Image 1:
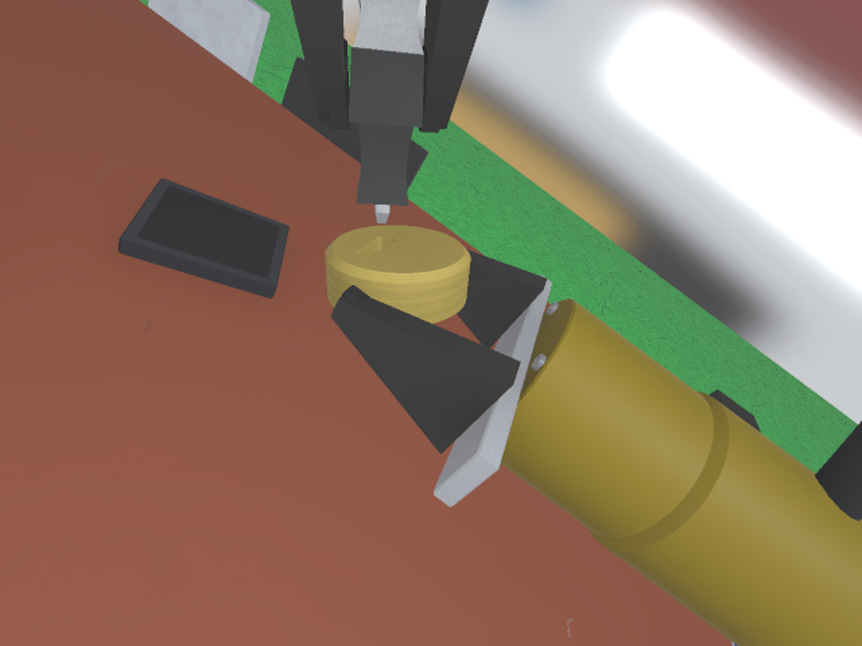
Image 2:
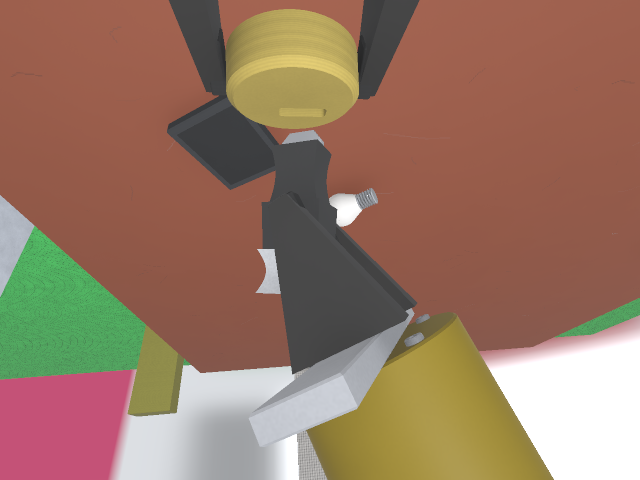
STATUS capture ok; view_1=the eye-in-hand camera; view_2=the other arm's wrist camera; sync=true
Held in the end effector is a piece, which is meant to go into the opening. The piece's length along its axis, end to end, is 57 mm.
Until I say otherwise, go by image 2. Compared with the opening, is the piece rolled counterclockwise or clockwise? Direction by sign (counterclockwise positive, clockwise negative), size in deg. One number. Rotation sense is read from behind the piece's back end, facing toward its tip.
+27.5
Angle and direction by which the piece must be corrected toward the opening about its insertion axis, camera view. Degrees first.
27.5° clockwise
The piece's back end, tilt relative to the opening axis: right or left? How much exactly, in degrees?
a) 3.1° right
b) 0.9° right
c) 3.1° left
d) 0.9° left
c
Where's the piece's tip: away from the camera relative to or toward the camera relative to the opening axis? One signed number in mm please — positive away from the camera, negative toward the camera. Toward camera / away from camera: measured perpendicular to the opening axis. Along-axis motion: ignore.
-1.7
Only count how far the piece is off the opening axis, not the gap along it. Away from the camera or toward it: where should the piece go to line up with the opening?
Away from it
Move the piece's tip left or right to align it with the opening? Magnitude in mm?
0.1 mm right
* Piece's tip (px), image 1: (381, 219)
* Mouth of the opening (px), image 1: (375, 245)
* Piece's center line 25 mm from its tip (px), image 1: (383, 128)
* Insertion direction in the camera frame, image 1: [-0.06, 0.86, 0.51]
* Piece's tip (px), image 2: (302, 133)
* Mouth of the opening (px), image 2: (302, 112)
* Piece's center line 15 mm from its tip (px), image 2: (301, 173)
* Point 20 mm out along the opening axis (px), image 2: (304, 165)
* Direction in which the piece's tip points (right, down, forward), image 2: [0.02, -0.99, 0.10]
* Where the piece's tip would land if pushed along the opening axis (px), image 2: (301, 110)
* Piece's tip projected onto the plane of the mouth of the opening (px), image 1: (381, 246)
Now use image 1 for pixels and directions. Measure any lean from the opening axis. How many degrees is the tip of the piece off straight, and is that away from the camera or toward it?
2.7°, toward the camera
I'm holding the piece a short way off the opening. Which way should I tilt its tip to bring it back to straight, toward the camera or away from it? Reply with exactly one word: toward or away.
away
